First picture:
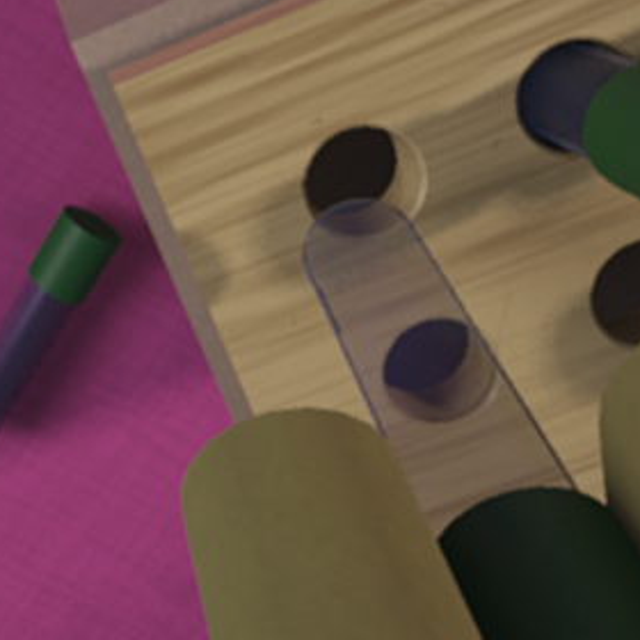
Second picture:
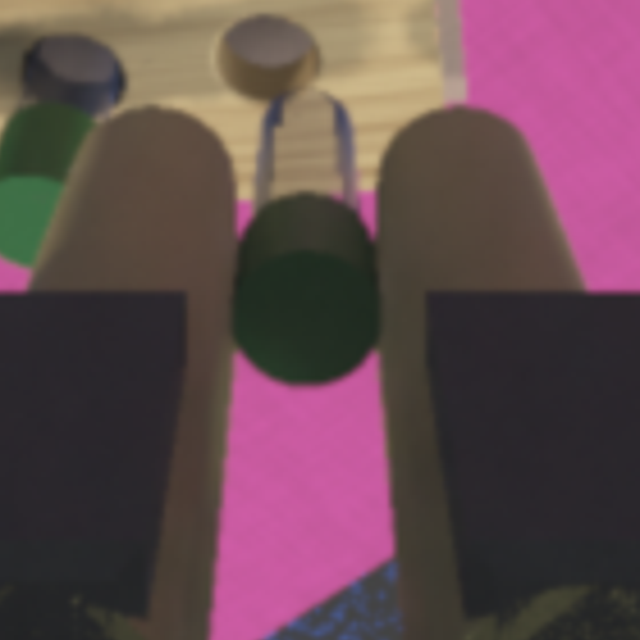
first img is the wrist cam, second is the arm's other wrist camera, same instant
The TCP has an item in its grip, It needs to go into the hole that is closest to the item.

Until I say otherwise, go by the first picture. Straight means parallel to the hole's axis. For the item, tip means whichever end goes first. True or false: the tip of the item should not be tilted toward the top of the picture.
True

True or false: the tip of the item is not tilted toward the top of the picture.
False

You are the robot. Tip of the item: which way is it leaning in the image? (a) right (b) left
b

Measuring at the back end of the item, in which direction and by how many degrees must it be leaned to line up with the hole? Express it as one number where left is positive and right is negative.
+3°

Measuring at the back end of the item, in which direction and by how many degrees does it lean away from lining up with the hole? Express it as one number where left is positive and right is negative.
-3°

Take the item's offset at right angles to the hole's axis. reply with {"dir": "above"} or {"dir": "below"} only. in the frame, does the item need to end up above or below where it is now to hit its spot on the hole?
{"dir": "above"}

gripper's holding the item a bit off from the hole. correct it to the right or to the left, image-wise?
to the right

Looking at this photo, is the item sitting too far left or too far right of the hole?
It's sitting too far left.

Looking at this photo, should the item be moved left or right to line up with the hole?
It should be moved right.
